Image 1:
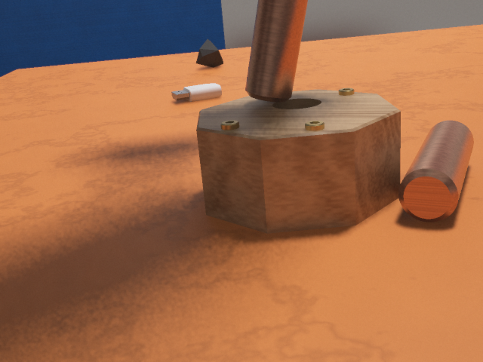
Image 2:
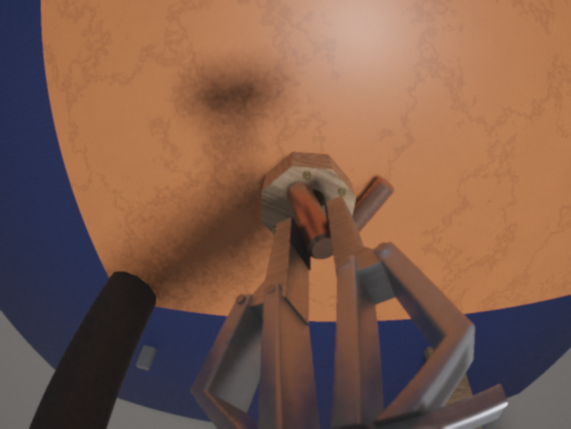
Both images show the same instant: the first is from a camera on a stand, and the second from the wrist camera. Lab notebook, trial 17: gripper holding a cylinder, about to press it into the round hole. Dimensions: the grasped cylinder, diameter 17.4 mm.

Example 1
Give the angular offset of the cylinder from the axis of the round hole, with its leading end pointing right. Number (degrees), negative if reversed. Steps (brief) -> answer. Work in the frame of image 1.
Leading end at [267, 98]
30 mm back along its center line: [280, 15]
If it were straight, that would be at [261, 14]
The difference has a component of 19.0 px right
At about 2.82 px/mm, that's 19.0 / 2.82 = 6.7 mm
Its rear end leans asin(6.7 / 30) = 13° that way, so its leading end points left
Answer: -13
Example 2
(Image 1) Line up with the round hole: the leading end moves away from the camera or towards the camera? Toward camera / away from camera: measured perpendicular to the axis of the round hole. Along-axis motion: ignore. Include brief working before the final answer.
Image 1: leading end at [267, 98], round hole at [296, 103]
Image 2: leading end at [298, 192], round hole at [312, 200]
Let g be the gap along the axis, d the offset away from image 1's camera, and s the offset to the right in image 1
s ≈ -10.5 mm
In image 1 it looks 2.7 mm out along the axis: 0.98 g + 0.21 d + 0.01 s = 2.7
In image 2 it looks -5.9 mm out along the axis: 0.49 g - 0.85 d + 0.21 s = -5.9
Solving: g = 1.7 mm, d = 5.3 mm
Answer: towards
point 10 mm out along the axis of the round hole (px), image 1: [295, 76]
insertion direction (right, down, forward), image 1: [0.09, 0.94, 0.33]
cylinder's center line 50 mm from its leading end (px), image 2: [318, 235]
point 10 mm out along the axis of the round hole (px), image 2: [312, 207]
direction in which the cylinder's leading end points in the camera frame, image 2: [-0.18, -0.52, 0.83]
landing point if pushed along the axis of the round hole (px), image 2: [298, 191]
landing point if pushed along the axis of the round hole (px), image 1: [267, 102]
